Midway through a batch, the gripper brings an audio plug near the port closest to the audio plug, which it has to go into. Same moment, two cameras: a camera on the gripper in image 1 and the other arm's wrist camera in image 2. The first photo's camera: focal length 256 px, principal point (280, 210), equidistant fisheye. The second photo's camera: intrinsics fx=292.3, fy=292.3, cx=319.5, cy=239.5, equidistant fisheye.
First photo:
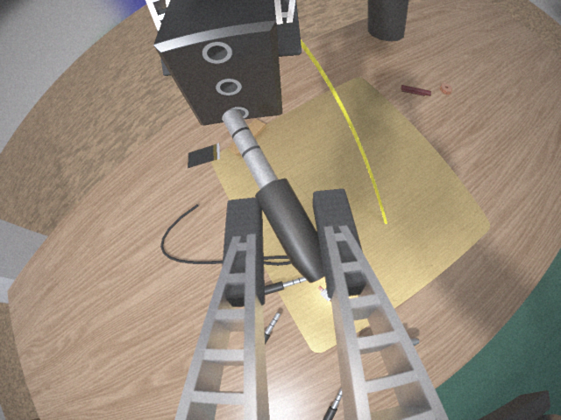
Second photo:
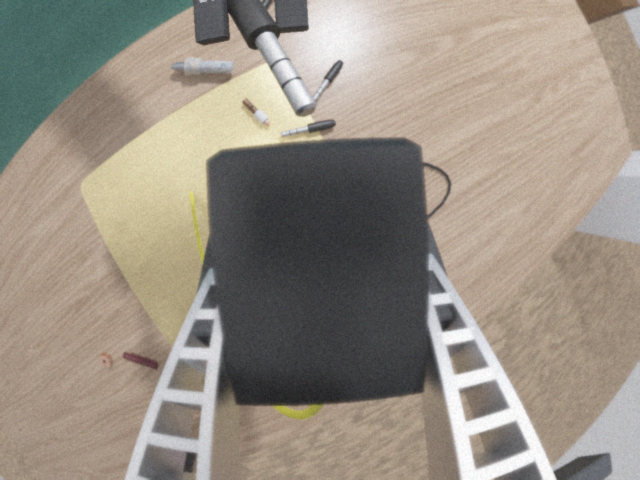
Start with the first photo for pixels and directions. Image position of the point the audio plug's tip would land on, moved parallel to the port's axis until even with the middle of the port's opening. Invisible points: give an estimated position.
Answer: (229, 83)
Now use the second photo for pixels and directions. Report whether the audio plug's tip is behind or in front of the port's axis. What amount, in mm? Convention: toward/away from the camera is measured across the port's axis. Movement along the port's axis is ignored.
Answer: In front, 2 mm
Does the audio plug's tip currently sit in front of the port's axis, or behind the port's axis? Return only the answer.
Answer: In front
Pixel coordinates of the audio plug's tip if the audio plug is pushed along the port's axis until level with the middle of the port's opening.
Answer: (311, 163)
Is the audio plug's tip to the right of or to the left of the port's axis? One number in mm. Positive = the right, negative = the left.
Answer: -1
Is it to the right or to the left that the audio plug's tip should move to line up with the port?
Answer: Right
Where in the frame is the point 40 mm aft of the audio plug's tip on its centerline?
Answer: (252, 18)
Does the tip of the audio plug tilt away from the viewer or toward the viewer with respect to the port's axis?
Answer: Toward
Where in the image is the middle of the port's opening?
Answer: (314, 164)
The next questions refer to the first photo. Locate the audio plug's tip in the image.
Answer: (229, 113)
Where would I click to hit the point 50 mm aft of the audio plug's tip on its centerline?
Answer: (304, 247)
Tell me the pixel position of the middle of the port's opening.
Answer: (228, 87)
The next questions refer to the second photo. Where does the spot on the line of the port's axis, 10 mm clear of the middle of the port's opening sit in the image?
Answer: (312, 128)
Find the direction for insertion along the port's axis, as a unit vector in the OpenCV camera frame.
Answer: [0.06, 1.00, 0.07]
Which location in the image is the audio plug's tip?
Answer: (307, 112)
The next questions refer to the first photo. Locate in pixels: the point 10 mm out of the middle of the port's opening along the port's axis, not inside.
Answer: (228, 108)
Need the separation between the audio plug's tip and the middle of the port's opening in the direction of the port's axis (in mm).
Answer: 14 mm
